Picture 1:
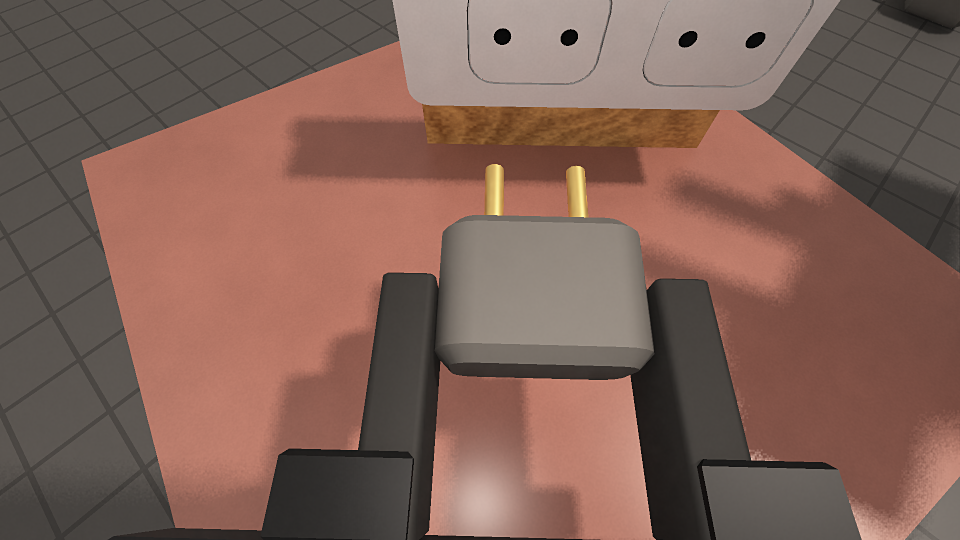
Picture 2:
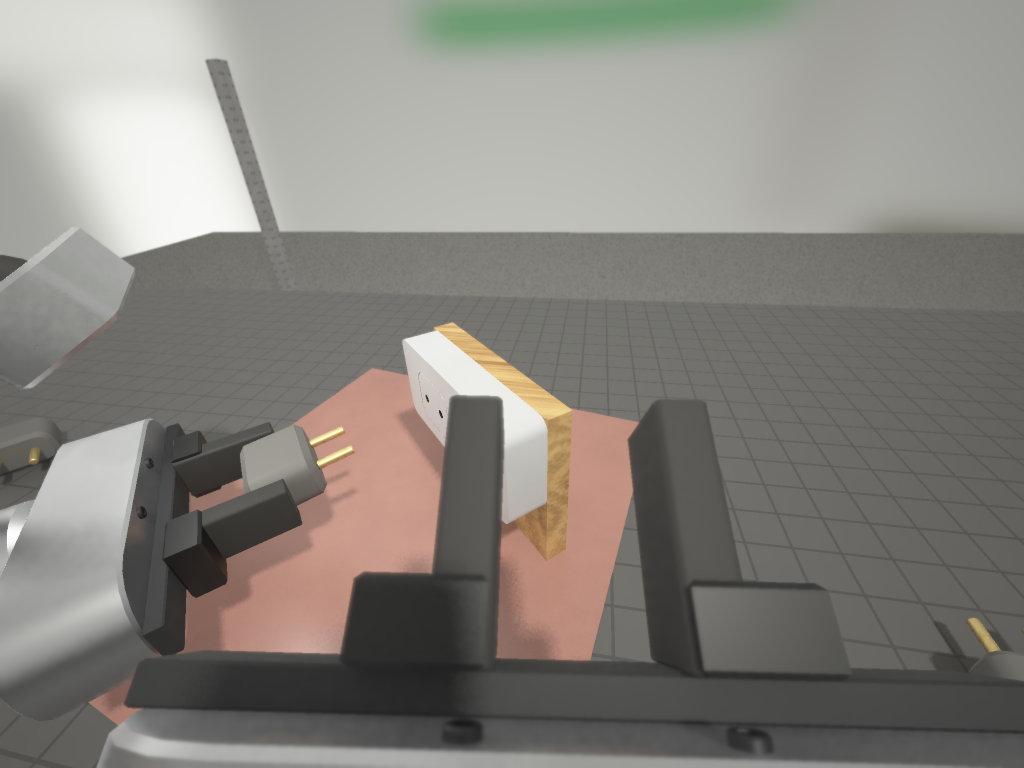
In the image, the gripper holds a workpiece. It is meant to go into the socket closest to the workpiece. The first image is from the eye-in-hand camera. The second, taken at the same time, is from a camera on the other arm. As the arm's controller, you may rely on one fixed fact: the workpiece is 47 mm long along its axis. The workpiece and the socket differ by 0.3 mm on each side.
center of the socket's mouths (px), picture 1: (535, 37)
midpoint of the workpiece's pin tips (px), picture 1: (534, 169)
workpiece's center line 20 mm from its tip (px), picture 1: (536, 245)
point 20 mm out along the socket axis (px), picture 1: (538, 83)
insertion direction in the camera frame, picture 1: [0.02, -0.87, 0.49]
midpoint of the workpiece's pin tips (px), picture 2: (348, 438)
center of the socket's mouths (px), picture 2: (433, 406)
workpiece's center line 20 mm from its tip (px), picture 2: (309, 457)
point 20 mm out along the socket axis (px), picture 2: (399, 418)
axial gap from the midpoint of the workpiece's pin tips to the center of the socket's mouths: 46.8 mm
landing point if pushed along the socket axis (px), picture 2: (433, 408)
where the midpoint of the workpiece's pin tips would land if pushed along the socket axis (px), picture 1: (528, 46)
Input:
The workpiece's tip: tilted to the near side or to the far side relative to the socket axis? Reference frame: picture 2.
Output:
near side
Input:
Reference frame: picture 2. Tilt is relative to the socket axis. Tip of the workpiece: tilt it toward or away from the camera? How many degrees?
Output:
Away, 4°
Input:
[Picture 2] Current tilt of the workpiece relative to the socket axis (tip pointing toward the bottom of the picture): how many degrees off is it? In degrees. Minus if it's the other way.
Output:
-6
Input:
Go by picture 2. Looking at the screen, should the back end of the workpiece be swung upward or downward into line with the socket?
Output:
upward
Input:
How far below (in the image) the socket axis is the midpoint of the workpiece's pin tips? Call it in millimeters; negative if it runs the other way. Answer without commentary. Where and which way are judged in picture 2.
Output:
1.4
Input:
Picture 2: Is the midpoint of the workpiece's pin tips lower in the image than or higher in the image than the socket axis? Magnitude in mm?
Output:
1.4 mm lower
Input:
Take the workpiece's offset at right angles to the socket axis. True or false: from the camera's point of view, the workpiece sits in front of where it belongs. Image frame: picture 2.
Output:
False
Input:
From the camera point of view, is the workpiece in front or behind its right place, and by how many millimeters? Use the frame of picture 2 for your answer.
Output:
Behind, 3.2 mm
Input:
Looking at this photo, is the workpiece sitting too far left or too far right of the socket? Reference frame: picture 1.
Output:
It's sitting too far left.
